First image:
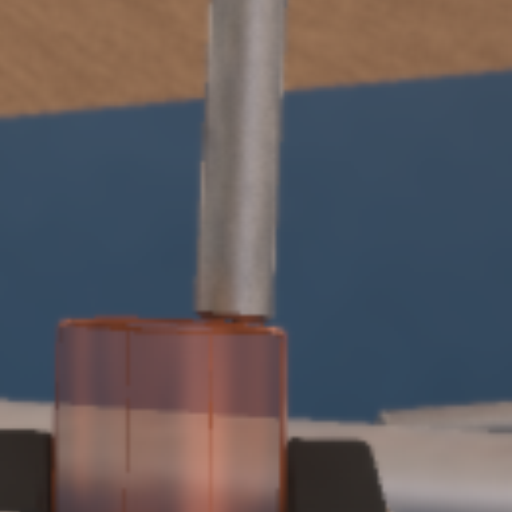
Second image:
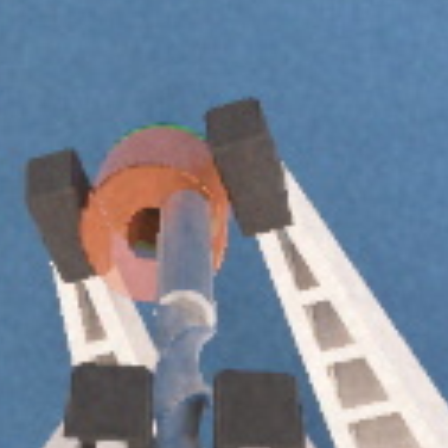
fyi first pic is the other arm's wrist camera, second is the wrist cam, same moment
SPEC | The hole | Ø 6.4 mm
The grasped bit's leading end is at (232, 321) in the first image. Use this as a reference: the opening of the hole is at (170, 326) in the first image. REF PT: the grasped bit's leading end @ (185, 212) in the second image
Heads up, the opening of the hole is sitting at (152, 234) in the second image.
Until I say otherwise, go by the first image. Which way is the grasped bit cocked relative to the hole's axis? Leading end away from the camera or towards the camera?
Away

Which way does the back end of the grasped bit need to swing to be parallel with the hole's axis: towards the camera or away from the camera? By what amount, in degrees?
3.6° away

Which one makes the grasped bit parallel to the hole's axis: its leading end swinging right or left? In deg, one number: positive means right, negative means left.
2.0

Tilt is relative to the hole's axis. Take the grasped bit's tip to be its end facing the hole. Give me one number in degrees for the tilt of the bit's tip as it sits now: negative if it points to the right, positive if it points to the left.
+2.0°

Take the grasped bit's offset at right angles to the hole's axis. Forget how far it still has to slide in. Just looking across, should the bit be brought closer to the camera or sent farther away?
closer

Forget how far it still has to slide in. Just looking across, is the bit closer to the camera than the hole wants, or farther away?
farther away

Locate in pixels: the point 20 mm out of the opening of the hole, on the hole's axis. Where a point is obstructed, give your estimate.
(175, 72)

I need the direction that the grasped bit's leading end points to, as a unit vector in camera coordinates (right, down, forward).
[-0.07, 0.99, -0.14]

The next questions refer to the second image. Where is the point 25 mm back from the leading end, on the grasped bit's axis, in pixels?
(184, 288)

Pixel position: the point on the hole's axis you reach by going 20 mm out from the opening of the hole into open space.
(138, 286)

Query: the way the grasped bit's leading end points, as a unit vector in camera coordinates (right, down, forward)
[0.17, -0.19, 0.97]

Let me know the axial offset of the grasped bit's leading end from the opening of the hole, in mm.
1

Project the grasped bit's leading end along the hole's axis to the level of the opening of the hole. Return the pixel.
(186, 211)

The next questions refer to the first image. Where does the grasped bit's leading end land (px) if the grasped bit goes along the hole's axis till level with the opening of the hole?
(232, 330)

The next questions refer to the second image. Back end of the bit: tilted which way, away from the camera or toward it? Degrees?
Away from the camera, 2.2°
